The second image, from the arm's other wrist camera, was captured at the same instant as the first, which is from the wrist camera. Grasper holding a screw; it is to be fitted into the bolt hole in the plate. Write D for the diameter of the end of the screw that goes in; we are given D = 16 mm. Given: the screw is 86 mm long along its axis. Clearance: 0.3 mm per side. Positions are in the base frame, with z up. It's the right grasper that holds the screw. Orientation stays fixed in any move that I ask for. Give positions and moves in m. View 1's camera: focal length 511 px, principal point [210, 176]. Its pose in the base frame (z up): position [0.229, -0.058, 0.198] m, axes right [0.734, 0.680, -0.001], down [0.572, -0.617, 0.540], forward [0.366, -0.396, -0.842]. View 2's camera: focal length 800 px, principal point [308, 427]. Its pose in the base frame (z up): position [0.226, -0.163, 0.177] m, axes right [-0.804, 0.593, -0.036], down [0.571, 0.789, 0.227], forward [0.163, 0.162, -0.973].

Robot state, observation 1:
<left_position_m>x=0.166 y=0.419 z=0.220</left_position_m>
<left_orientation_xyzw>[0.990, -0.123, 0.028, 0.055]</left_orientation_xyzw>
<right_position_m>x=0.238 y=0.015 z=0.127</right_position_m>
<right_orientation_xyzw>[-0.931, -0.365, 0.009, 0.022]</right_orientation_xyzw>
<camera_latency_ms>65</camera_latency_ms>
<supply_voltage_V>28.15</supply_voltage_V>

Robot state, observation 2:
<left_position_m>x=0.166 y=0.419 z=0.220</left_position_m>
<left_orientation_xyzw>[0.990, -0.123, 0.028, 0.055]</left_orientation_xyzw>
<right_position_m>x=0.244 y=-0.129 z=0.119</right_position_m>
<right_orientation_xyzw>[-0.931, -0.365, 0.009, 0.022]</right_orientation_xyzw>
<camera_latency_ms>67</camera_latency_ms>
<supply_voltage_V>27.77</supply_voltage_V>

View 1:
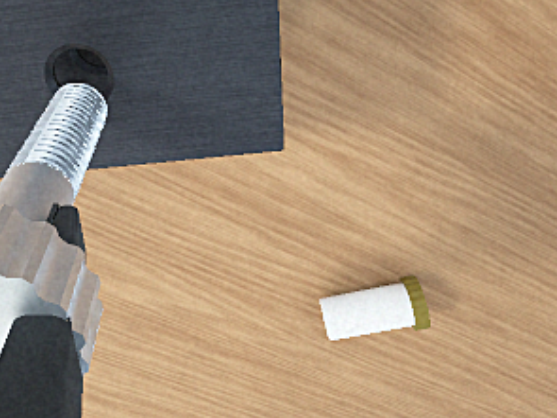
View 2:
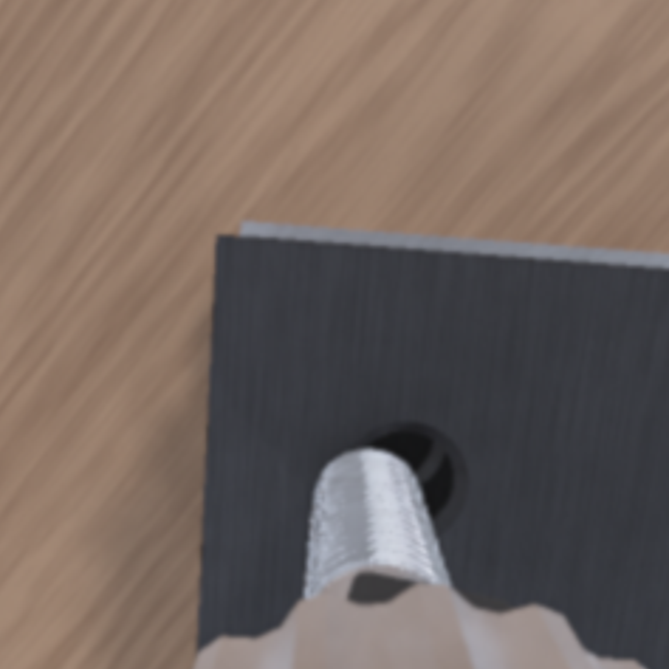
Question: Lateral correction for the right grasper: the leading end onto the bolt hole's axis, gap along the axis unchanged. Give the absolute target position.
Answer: x=0.239 y=-0.125 z=0.119
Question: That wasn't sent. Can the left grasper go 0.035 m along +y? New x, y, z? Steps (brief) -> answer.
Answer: Now at x=0.166 y=0.419 z=0.220
Move by x=0.000 y=0.035 z=0.000
x: 0.166 + 0.000 = 0.166
y: 0.419 + 0.035 = 0.454
z: 0.220 + 0.000 = 0.220
Answer: x=0.166 y=0.454 z=0.220
